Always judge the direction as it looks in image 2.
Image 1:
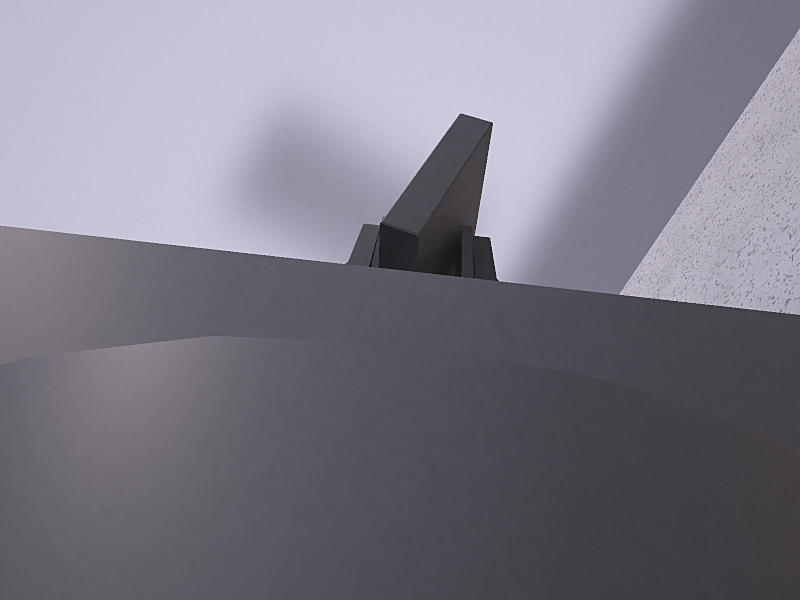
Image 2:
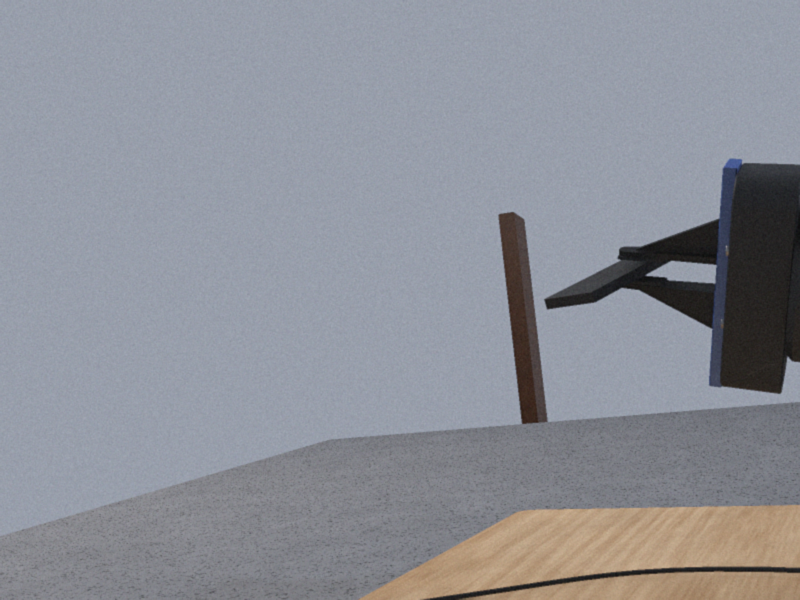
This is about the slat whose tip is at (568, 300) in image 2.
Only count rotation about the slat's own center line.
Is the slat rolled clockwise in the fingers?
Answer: no
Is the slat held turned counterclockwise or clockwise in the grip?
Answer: counterclockwise
